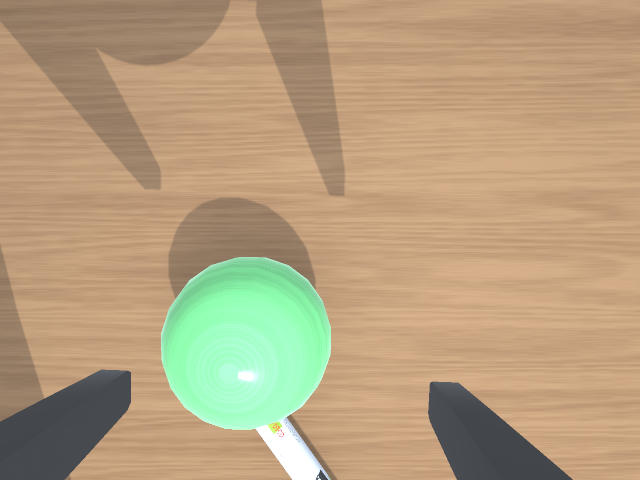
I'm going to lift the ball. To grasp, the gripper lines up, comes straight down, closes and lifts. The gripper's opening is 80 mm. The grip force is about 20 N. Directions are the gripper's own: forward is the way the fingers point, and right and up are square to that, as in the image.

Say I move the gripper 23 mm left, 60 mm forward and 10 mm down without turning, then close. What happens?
It's held firmly, and lifts cleanly.

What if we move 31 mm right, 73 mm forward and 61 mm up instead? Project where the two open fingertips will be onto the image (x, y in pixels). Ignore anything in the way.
(281, 183) and (459, 189)

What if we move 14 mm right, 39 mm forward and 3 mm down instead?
(222, 348) and (437, 356)

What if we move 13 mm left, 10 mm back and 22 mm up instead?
(53, 315) and (389, 327)

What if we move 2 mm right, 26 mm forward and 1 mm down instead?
(175, 354) and (412, 363)
